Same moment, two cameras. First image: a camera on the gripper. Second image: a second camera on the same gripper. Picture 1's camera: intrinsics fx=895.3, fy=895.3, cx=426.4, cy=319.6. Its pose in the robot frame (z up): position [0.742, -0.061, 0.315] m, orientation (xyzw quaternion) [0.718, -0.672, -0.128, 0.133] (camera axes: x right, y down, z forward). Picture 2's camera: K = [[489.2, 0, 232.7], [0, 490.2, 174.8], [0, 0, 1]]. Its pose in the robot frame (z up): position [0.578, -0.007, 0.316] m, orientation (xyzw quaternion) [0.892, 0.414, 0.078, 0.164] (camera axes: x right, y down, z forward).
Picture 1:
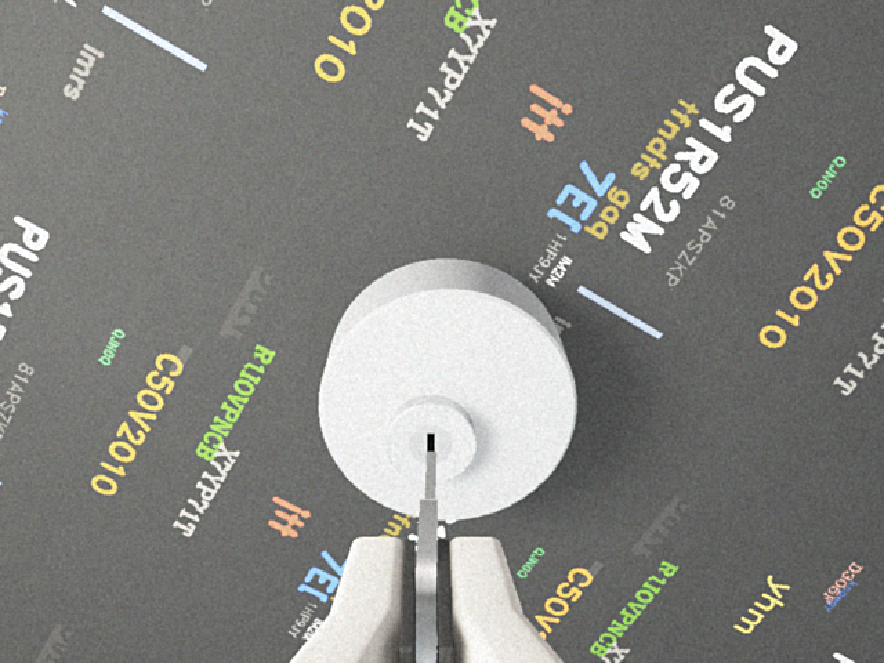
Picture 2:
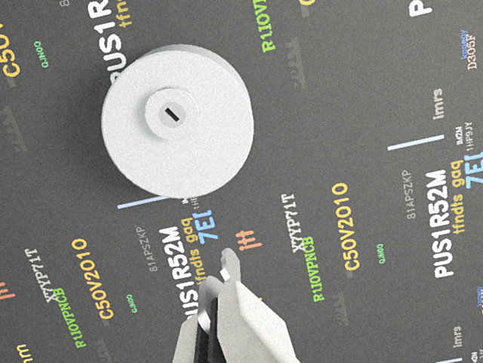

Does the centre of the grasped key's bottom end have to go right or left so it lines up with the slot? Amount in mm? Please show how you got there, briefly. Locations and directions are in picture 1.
Leading end at (432, 461), slot at (430, 445)
Gap along the axis ≈ 84.9 mm
Pushed straight in, it lands at (431, 314)
Its miss has a component of 1.1 px right
Scale that way ≈ 3.31 px/mm
Offset = 1.1 / 3.31 = 0.3 mm
Answer: 0.3 mm left

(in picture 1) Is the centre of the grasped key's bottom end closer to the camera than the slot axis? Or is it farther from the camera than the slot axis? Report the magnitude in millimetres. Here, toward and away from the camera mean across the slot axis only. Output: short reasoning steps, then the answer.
Picture 1: leading end at (432, 461), slot at (430, 445)
Picture 2: leading end at (230, 251), slot at (172, 114)
Let g be the gap along the axis, d the offset away from picture 1's camera, and s the offset to the right in picture 1
s ≈ 0.3 mm
In picture 1 it looks 3.3 mm out along the axis: 0.49 g + 0.87 d = 3.3
In picture 2 it looks 41.0 mm across the axis (right is positive): -0.94 d - 0.33 s = 41.0
Solving: g = 84.4 mm, d = -43.7 mm
Answer: 43.7 mm closer

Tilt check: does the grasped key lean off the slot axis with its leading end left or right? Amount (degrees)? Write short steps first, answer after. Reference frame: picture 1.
Leading end at (432, 461)
50 mm back along its center line: (426, 627)
If it were straight, that would be at (432, 627)
The difference has a component of 5.6 px left
At about 6.52 px/mm, that's 5.6 / 6.52 = 0.9 mm
Its tail end leans asin(0.9 / 50) = 1° that way, so its leading end points right
Answer: 1 degree right
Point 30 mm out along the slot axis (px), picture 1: (430, 497)
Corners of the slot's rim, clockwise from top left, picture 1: (426, 433), (435, 433), (434, 457), (426, 456)
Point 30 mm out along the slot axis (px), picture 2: (164, 130)
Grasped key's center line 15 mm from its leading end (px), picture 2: (230, 273)
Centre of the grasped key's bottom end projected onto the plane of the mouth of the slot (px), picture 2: (230, 172)

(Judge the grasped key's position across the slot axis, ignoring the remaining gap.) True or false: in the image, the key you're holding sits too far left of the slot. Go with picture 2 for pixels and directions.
False

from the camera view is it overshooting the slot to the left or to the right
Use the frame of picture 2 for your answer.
to the right

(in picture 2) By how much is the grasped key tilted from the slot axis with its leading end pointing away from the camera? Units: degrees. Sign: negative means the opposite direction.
+1

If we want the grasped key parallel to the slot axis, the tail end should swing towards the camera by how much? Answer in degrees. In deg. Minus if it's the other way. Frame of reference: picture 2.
-1
